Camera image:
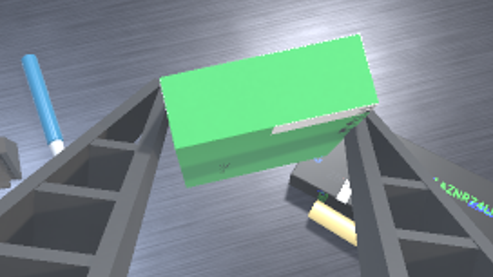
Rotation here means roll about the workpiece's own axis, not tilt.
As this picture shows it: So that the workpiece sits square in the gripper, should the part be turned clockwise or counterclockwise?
Clockwise

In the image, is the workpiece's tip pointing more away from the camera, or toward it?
Away

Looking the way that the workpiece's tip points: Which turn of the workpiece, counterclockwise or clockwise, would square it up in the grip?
Clockwise

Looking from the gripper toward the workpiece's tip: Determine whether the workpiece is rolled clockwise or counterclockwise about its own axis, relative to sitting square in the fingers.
Counterclockwise
